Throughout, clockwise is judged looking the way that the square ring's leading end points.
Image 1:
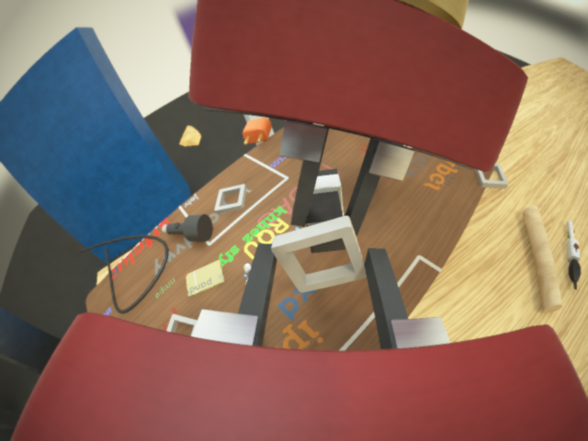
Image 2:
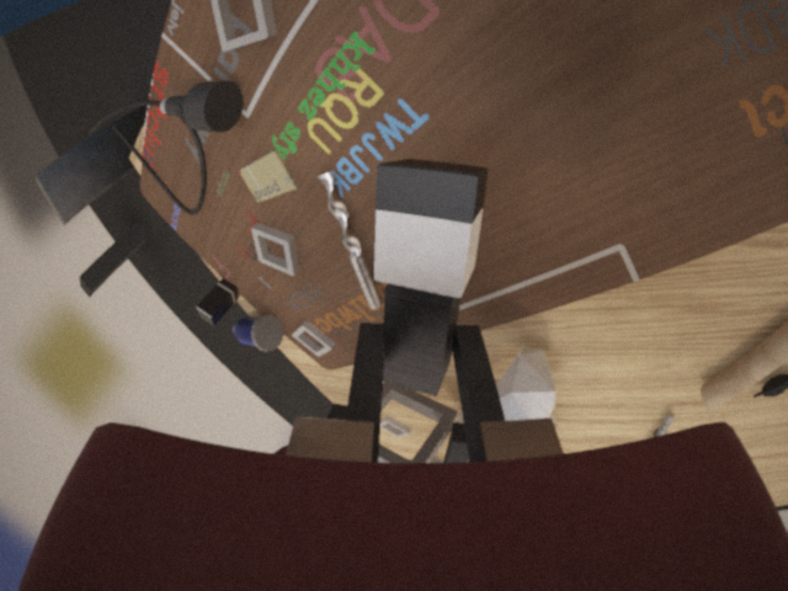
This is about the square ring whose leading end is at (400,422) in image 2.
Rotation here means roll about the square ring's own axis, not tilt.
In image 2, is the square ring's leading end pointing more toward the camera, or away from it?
toward
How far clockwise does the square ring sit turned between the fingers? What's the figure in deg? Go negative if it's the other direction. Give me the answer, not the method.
-23
